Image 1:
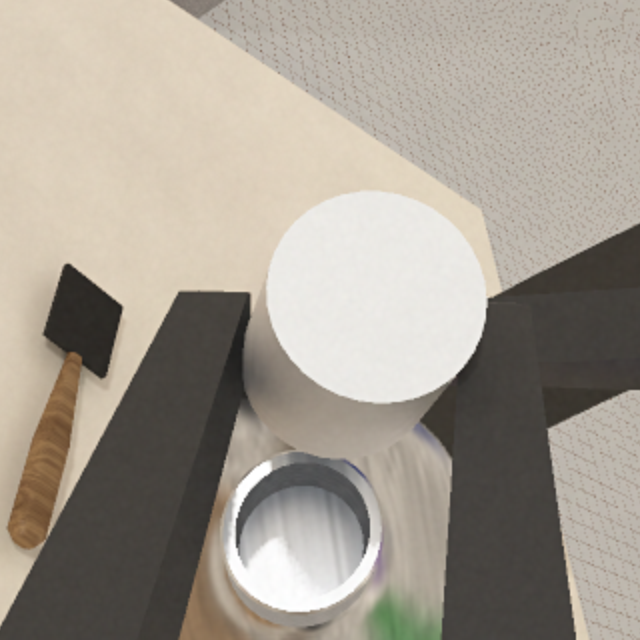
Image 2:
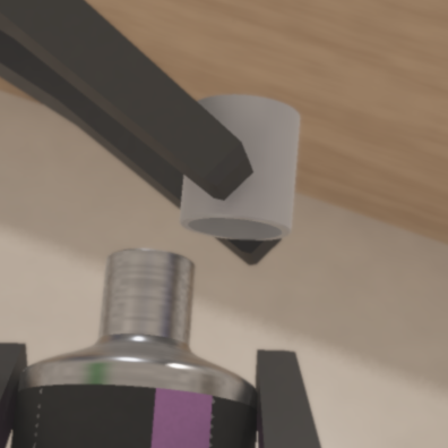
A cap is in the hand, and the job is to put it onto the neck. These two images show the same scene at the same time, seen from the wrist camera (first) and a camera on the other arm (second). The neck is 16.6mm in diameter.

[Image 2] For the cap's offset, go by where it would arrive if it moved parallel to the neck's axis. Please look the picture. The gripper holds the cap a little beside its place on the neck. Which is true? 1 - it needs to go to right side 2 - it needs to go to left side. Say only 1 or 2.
2
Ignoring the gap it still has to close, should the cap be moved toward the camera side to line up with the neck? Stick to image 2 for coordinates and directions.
No
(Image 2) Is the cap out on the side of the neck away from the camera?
No
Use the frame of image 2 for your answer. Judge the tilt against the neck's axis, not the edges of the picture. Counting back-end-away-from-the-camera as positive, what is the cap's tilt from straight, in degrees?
-8 degrees
